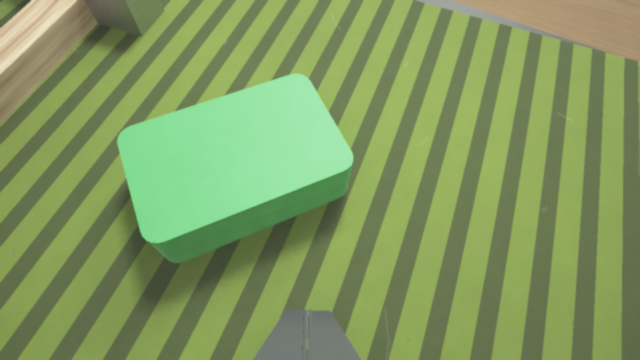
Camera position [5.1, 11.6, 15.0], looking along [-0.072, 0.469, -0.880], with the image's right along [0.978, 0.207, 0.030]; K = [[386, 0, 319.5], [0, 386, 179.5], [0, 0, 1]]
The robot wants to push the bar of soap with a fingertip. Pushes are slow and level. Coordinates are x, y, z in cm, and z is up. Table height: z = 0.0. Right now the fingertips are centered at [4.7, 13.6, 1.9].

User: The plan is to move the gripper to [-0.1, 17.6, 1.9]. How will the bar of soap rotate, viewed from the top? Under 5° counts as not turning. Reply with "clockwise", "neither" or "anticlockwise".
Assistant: clockwise

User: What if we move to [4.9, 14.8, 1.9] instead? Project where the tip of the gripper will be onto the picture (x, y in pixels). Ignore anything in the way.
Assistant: [322, 279]
